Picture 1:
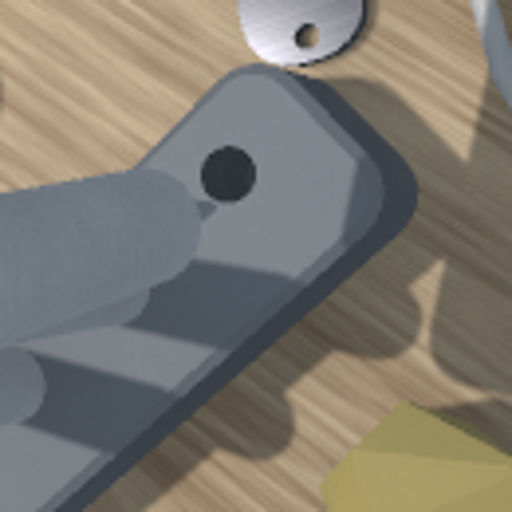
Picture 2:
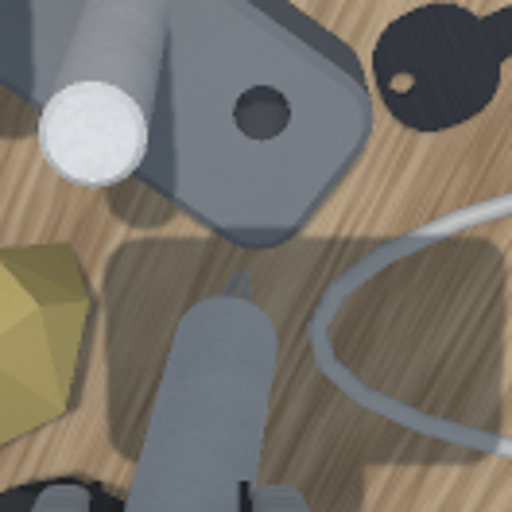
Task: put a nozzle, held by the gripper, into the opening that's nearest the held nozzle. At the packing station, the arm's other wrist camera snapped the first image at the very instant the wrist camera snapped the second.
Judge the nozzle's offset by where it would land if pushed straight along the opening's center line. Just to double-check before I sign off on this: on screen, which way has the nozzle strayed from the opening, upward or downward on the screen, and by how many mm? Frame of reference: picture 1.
Downward, 4.4 mm

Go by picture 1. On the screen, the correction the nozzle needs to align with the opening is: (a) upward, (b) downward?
(a) upward

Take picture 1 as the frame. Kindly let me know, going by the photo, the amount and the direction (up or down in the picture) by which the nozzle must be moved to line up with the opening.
Up, 4.4 mm

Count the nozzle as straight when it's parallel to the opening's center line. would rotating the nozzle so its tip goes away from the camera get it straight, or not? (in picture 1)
no

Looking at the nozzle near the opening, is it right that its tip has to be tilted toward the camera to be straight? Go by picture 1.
Yes

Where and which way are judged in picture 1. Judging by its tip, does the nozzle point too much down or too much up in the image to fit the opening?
up

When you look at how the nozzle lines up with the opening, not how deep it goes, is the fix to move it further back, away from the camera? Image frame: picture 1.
Yes

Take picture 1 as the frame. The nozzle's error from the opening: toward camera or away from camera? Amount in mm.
Toward camera, 10.7 mm.
